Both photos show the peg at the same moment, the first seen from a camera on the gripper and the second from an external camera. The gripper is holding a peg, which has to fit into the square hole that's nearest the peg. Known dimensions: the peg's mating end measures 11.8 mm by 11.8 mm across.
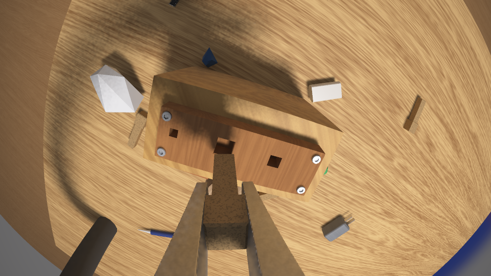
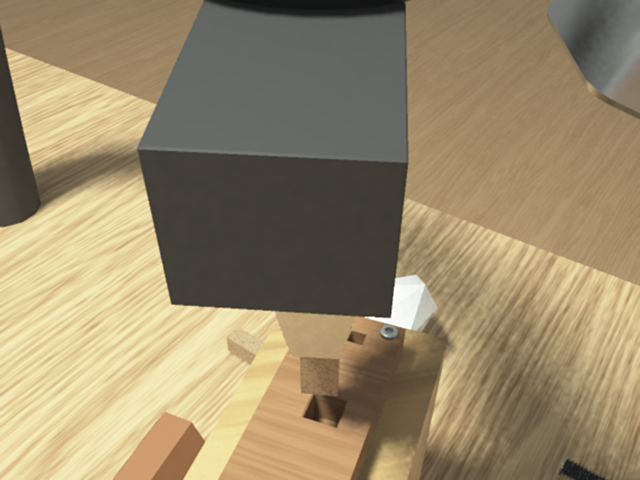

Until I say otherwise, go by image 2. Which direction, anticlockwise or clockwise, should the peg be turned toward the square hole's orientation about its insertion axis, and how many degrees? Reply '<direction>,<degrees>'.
clockwise,15.1
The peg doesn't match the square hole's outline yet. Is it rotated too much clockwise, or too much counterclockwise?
It's rotated too much counterclockwise.
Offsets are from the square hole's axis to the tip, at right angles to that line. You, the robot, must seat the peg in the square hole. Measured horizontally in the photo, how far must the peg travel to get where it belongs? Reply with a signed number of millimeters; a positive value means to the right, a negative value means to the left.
+2.3 mm
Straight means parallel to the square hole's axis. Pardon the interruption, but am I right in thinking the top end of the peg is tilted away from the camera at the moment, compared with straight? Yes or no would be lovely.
No
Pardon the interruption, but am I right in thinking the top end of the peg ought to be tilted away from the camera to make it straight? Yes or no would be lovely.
Yes
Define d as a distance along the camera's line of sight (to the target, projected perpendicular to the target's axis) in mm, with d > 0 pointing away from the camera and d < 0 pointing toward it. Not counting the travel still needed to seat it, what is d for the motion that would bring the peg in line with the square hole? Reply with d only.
1.8
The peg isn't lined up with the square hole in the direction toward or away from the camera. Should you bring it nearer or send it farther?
Farther
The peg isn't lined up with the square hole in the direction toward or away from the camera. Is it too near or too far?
Too near
